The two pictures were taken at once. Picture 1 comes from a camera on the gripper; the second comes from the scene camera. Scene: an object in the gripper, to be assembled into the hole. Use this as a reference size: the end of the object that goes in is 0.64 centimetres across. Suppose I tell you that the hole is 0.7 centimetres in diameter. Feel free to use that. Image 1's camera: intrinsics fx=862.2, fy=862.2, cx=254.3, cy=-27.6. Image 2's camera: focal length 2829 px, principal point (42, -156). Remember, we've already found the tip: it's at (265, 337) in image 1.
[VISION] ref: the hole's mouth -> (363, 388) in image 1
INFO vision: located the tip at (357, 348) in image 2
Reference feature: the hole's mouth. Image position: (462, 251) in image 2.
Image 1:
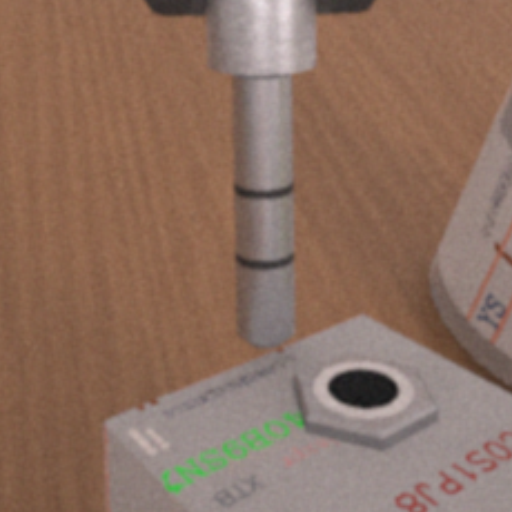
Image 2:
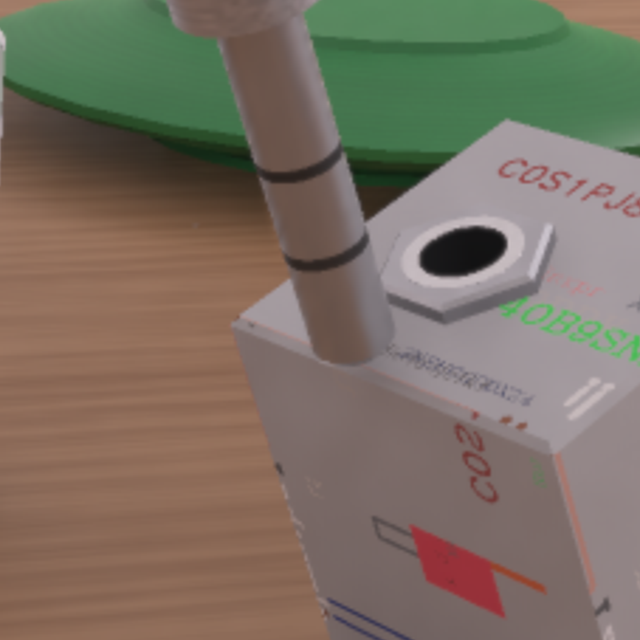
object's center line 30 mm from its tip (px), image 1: (261, 64)
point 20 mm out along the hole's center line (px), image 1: (362, 187)
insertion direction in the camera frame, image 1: [0.02, 1.00, 0.09]
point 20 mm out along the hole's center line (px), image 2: (399, 26)
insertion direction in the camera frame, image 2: [0.29, 0.89, 0.36]
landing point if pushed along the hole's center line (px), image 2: (357, 350)
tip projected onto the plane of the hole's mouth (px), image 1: (265, 339)

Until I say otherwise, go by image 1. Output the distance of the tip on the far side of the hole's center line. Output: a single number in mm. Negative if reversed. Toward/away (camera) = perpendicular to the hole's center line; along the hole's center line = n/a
9

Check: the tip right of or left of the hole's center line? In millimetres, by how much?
left, 10 mm
